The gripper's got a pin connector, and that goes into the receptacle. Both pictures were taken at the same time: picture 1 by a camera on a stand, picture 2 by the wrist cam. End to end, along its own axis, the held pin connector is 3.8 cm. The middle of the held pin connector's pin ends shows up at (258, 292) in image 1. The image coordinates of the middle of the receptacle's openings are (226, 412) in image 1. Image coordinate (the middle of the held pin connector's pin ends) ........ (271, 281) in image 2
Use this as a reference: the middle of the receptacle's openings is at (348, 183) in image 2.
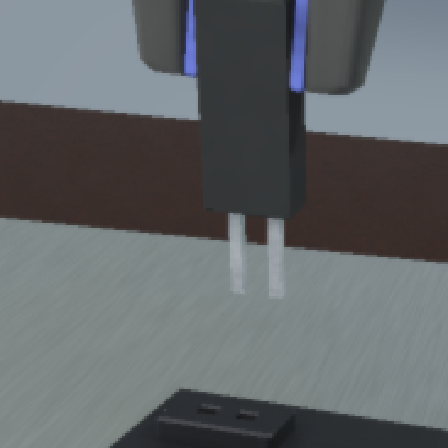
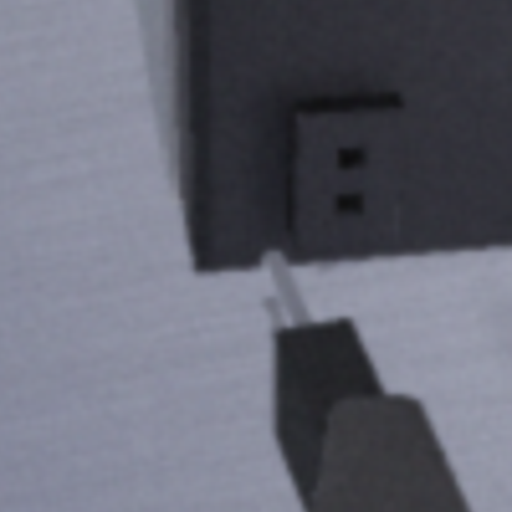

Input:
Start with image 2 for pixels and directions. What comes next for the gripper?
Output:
Tilt the pin connector's back end 7° left and 2° closer to the camera, pivoting on its leading end. Shift the pin connector 8.6 mm right and 2.4 mm farther from the camera. Then slide it straight in.

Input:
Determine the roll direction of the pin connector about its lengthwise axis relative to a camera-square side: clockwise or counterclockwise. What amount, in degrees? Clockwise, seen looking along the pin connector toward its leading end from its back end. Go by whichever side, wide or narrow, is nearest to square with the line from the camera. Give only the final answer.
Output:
18° clockwise
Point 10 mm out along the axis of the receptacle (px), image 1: (228, 336)
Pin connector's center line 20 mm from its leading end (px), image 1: (253, 141)
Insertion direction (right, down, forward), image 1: [-0.08, 0.93, 0.36]
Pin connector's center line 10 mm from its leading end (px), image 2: (304, 361)
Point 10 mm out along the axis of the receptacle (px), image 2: (369, 253)
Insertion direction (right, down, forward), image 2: [-0.12, -0.65, 0.75]
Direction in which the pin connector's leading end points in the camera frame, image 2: [-0.25, -0.64, 0.73]
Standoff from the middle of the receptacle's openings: 13.2 mm
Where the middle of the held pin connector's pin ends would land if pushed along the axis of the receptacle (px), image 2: (249, 186)
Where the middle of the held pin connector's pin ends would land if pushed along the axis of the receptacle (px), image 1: (255, 389)

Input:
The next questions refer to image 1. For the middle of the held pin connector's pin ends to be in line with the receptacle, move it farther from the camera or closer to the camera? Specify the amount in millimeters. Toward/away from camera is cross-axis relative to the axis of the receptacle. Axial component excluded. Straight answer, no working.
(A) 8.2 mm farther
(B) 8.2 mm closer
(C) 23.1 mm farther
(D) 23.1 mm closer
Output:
B

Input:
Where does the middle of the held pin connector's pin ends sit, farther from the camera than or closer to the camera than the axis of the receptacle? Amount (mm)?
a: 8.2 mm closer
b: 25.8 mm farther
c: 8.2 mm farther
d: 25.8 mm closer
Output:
c
